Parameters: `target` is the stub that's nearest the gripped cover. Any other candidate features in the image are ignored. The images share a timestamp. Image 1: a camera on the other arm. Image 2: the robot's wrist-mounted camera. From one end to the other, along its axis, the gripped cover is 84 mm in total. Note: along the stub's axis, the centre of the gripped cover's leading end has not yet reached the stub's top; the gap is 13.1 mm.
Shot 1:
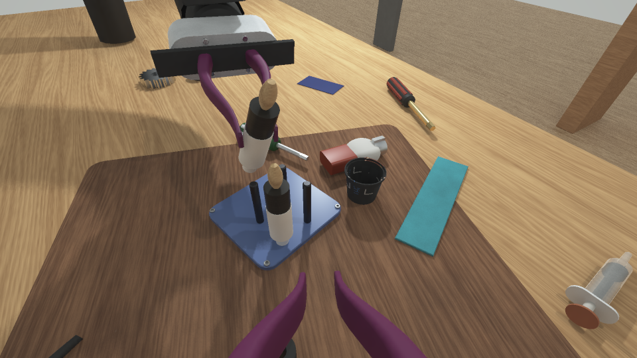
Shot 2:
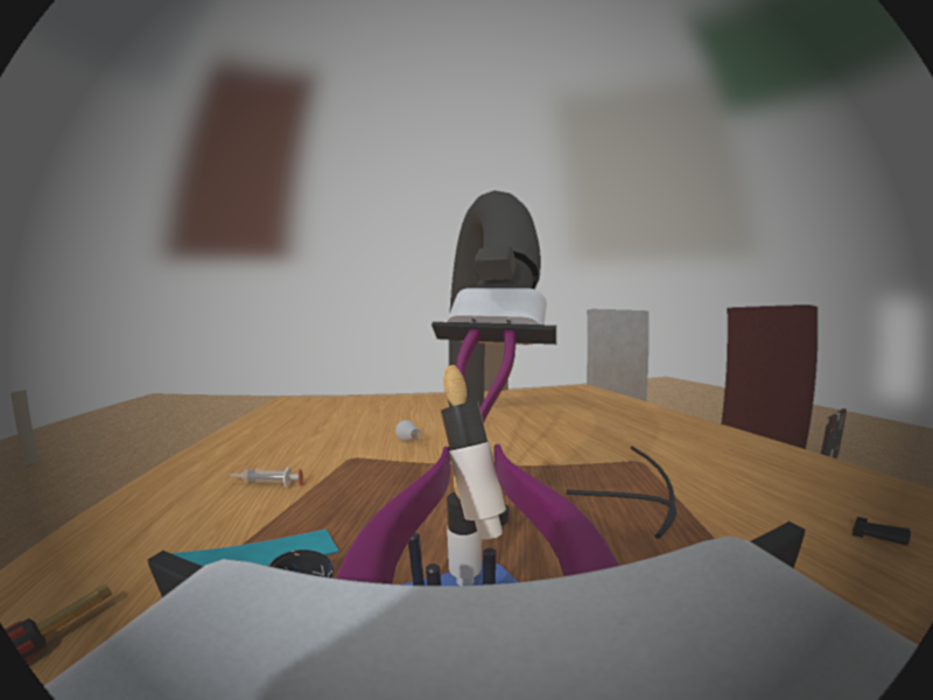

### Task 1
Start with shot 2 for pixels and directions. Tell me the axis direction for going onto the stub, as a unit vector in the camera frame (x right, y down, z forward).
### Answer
[0.02, 1.00, 0.06]

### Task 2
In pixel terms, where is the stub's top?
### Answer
[489, 550]

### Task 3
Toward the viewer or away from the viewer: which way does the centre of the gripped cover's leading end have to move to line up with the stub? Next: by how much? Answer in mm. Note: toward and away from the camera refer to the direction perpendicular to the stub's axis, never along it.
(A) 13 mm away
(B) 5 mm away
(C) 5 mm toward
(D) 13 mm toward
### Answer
B

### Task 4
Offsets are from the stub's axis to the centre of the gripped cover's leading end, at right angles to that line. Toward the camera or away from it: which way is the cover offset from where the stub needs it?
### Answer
Toward

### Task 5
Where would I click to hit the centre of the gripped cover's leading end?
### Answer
[490, 535]

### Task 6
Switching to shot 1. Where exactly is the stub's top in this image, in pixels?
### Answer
[253, 183]

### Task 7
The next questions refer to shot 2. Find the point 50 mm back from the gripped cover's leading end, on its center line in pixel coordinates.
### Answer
[466, 435]

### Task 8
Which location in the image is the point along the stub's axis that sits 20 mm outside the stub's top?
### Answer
[490, 518]

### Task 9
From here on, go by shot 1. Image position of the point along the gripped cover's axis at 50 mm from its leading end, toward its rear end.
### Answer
[260, 123]

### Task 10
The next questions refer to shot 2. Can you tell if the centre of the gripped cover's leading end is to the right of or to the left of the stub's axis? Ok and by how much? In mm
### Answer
right, 1 mm

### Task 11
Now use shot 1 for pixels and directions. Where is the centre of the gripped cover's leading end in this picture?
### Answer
[249, 167]

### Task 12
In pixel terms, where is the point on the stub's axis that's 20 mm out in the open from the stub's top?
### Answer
[249, 164]

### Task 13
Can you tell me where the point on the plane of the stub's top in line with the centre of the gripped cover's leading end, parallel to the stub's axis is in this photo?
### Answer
[251, 179]

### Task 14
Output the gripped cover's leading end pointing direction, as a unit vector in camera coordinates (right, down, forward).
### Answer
[-0.32, 0.52, 0.79]

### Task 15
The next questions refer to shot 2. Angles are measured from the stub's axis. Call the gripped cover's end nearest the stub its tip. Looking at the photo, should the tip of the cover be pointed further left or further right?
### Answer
It should be pointed further left.

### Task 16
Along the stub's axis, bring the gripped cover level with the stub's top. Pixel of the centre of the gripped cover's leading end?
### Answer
[490, 556]

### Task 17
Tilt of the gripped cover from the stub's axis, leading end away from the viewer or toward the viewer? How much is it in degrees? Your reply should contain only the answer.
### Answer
toward, 18°

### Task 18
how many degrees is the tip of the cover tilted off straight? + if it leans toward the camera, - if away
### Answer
+18°

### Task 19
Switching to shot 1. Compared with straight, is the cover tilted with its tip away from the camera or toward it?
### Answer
It's tilted with its tip away from the camera.

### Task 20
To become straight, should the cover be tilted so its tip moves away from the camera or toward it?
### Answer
It should be tilted so its tip moves toward the camera.
